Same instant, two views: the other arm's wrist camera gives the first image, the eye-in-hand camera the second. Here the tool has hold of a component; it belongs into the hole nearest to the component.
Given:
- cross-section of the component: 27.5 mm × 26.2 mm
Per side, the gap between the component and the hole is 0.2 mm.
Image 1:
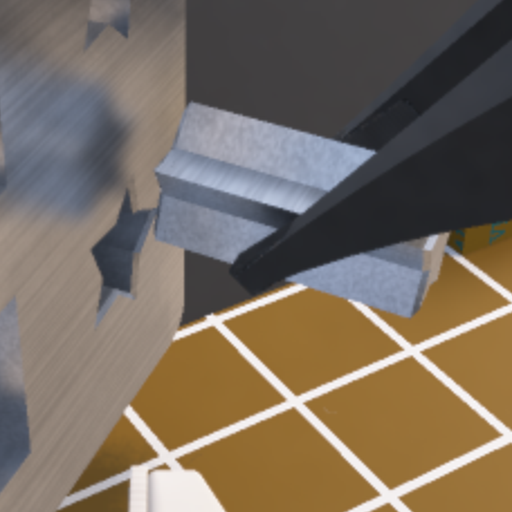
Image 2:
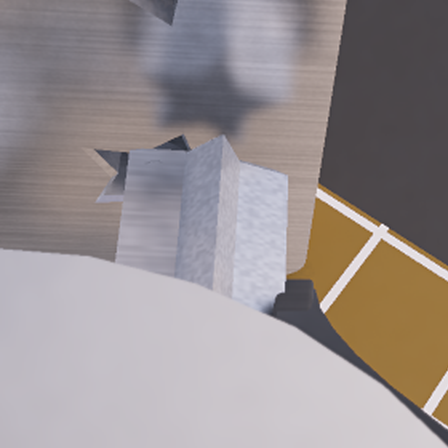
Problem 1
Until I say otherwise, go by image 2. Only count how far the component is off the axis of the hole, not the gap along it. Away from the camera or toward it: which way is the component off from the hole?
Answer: toward
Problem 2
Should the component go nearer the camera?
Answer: No
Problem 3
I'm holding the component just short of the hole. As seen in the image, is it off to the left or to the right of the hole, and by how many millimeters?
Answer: To the right, 8.1 mm
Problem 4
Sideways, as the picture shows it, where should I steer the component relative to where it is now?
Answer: Further left
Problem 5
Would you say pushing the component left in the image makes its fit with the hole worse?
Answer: No
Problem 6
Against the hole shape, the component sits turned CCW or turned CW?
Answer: CCW
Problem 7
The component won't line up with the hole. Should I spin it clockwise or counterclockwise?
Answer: Spin it 5° clockwise.
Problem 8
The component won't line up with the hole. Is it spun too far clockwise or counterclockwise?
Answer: It's spun 5° too far counterclockwise.
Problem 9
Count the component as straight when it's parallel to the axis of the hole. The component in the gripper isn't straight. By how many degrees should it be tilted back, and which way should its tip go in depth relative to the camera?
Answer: 3°, tip away from the camera
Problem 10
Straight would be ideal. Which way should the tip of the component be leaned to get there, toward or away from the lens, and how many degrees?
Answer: Away from the lens, 3°
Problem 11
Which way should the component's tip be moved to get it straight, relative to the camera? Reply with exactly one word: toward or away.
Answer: away
